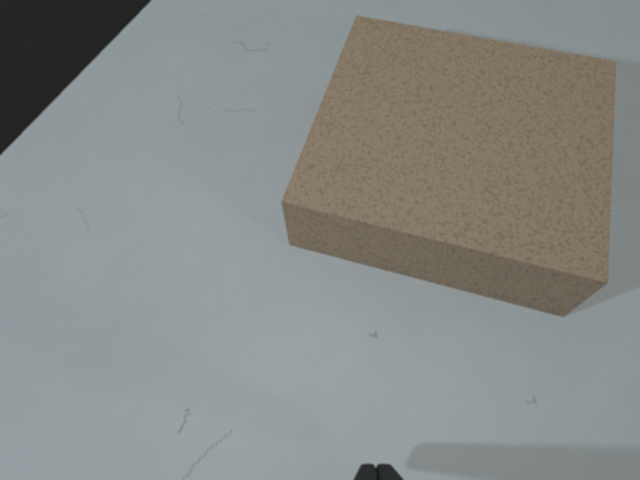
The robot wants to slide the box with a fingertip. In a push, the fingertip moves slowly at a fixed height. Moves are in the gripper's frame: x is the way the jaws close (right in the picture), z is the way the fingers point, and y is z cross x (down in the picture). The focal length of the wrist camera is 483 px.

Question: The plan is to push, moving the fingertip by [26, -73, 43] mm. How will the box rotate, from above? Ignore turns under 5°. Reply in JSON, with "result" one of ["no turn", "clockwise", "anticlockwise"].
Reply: {"result": "no turn"}
